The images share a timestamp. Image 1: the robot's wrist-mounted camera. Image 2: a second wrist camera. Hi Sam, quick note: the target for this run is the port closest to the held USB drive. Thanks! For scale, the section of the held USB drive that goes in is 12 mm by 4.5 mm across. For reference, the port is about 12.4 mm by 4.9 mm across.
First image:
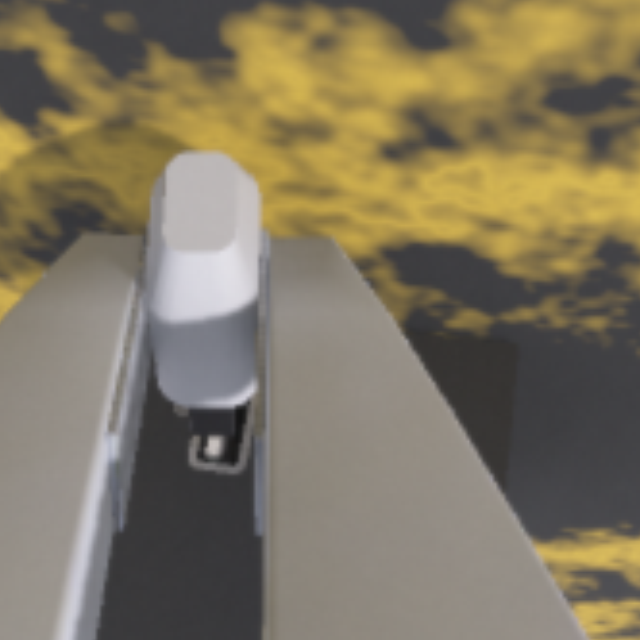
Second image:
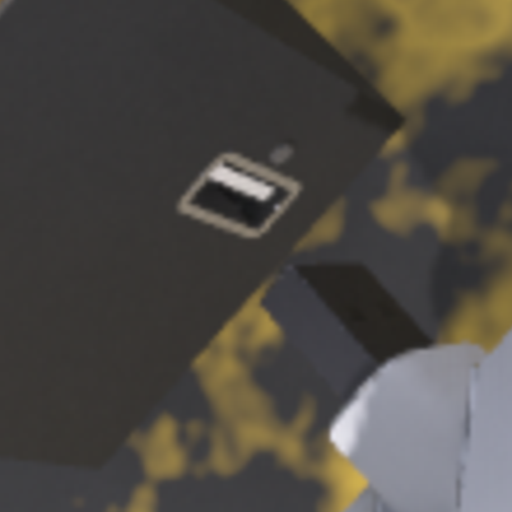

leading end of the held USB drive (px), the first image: [214, 388]
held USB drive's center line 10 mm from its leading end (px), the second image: [387, 368]
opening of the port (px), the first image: [226, 415]
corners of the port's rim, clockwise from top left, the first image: [215, 365], [256, 370], [237, 466], [195, 460]
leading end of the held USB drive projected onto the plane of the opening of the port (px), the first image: [224, 425]
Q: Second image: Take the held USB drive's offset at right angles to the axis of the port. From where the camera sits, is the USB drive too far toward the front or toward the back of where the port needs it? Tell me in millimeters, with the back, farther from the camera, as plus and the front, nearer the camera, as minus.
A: -1 mm
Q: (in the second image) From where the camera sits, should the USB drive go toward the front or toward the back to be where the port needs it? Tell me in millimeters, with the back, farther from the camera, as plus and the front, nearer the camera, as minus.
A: +1 mm
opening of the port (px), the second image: [241, 196]
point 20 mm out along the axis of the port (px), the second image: [385, 354]
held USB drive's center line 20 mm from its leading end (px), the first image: [207, 292]
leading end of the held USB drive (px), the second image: [310, 280]
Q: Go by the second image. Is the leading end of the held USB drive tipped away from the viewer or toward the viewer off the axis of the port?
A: toward
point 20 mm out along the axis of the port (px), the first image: [207, 344]
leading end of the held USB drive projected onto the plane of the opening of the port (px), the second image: [233, 194]
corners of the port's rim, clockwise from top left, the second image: [223, 159], [292, 191], [258, 231], [186, 202]
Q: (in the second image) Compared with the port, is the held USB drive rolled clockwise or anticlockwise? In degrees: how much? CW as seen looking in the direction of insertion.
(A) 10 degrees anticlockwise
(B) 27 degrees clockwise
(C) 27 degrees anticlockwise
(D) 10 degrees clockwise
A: A
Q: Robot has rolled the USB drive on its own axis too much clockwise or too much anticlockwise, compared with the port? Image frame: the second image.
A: anticlockwise
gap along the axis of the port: 11 mm
